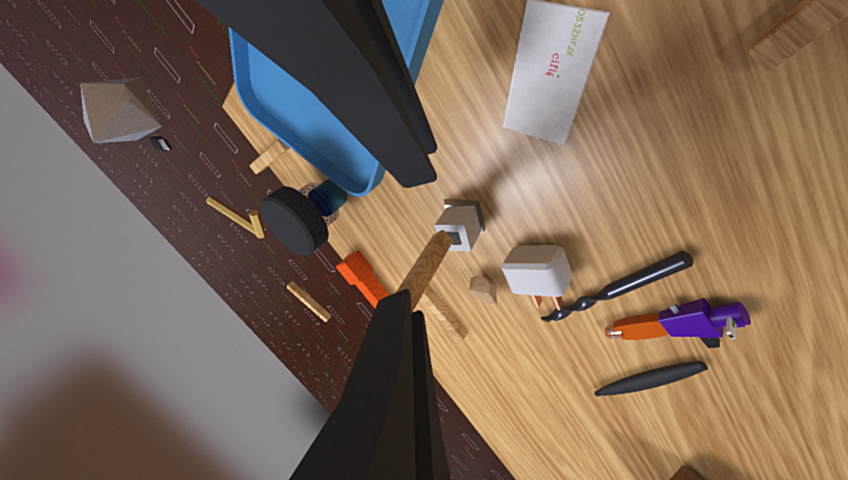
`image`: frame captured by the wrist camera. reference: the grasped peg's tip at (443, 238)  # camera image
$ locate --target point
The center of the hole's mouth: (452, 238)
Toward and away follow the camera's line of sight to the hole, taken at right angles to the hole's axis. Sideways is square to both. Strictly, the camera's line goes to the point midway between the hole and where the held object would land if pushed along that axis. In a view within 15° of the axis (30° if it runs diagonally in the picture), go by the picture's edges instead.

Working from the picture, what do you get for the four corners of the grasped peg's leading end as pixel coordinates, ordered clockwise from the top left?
(433, 235), (443, 229), (453, 240), (443, 246)

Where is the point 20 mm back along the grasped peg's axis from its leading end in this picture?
(428, 262)

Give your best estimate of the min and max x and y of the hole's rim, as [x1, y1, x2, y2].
[443, 231, 462, 245]

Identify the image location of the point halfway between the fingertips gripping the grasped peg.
(401, 305)

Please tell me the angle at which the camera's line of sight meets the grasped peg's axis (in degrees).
44.0

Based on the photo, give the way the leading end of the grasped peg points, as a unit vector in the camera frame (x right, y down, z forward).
[0.40, -0.60, 0.70]

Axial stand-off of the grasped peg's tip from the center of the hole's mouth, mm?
8 mm

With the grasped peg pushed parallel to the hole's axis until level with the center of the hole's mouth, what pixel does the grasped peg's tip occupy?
(448, 229)

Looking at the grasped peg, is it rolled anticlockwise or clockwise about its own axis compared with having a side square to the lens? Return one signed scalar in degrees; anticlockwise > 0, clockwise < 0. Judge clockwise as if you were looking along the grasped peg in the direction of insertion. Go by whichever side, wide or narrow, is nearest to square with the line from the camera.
-21.1

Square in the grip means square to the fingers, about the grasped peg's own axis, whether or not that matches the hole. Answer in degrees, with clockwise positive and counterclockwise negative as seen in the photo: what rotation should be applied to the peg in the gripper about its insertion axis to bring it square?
+18.5°

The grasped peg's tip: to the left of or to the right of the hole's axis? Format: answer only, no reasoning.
left

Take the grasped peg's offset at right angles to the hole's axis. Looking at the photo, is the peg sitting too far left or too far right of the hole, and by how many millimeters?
Too far left, 4 mm

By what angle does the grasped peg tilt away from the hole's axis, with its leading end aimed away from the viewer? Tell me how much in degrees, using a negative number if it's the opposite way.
0.0

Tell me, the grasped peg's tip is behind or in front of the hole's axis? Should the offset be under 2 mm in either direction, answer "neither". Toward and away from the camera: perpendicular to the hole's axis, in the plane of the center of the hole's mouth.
in front

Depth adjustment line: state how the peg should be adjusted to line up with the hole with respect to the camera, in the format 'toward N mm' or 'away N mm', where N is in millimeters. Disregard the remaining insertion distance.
away 4 mm

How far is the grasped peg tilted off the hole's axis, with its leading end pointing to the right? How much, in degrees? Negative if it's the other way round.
0.0

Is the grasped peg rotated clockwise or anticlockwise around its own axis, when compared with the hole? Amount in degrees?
29.4° anticlockwise
